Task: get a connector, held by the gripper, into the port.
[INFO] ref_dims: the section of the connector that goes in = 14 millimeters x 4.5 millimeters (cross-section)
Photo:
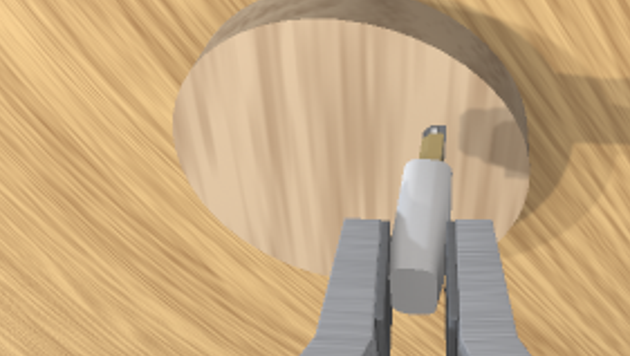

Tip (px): [432, 156]
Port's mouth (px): [433, 149]
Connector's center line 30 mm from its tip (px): [416, 270]
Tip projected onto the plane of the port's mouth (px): [435, 128]
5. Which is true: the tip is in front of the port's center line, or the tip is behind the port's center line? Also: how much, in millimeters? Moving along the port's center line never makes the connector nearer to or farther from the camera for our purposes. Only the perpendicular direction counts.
In front, 6.3 mm
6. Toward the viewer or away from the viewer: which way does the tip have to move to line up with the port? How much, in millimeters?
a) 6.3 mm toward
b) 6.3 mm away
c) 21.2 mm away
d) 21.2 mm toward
b
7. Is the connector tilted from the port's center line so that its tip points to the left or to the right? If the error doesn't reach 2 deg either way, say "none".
none
